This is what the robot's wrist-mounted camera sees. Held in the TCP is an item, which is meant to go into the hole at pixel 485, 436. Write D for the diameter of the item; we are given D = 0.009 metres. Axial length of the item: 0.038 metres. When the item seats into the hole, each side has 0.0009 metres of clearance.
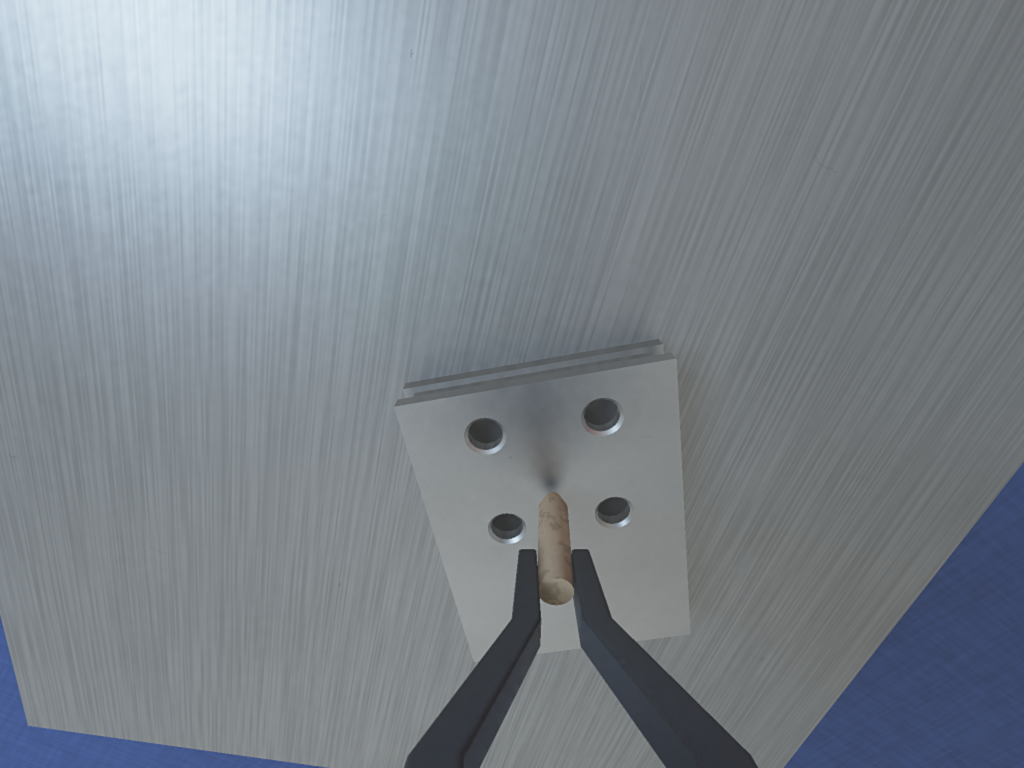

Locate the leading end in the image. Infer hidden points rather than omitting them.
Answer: (552, 498)

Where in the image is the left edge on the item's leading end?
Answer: (545, 498)

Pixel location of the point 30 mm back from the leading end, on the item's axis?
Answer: (555, 568)

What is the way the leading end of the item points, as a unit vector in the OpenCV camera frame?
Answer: [0.07, -0.39, 0.92]

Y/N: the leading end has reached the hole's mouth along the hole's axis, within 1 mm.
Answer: No

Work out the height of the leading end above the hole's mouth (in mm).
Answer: 3.5 mm

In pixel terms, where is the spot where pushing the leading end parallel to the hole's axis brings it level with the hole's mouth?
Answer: (551, 491)

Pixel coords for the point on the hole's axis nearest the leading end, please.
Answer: (484, 442)

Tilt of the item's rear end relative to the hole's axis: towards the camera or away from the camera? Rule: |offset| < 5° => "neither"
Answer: neither

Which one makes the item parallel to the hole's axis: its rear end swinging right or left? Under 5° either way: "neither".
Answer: neither

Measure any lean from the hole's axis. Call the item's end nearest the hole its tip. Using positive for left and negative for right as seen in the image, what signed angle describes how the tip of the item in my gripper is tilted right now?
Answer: -3.7°

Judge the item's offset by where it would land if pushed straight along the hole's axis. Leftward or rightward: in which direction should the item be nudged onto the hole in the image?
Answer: Leftward

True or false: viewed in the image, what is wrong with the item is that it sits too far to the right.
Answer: True

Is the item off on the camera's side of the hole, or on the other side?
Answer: the other side

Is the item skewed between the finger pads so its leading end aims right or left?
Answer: Right
